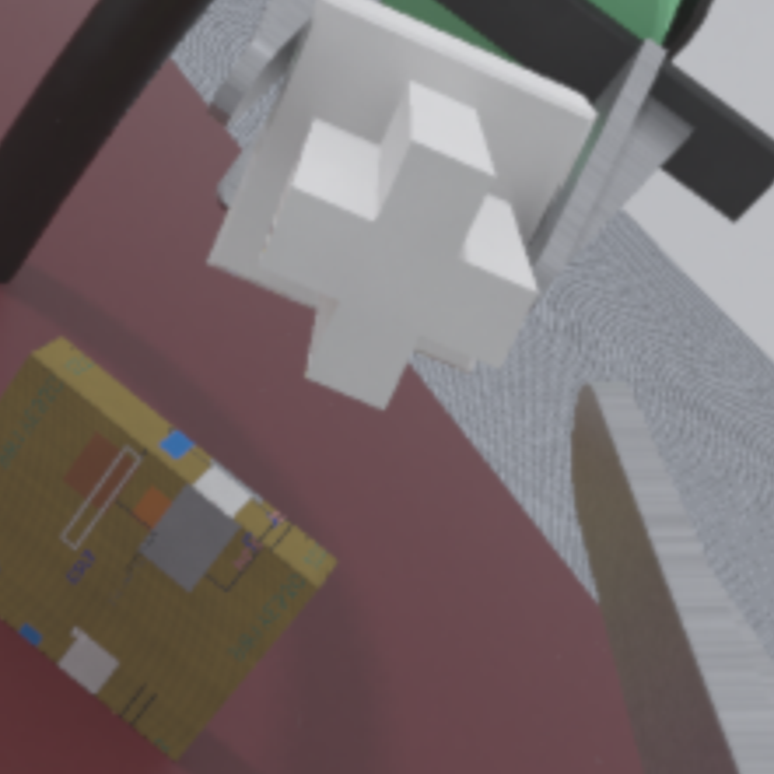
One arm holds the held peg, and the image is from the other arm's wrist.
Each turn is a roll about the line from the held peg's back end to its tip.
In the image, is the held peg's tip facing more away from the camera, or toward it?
toward

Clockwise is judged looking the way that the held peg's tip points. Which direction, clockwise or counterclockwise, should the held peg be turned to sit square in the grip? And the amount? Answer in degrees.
counterclockwise, 11.7°
